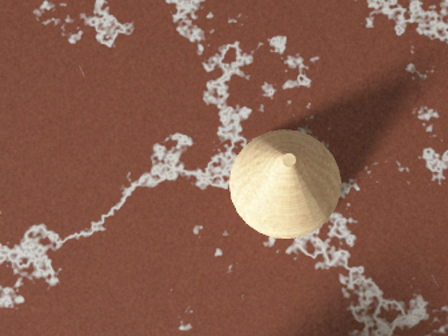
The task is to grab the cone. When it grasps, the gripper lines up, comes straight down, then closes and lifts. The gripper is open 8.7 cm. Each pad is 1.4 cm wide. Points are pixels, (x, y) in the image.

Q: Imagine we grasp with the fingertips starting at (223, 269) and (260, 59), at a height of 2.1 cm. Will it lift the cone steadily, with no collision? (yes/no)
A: no
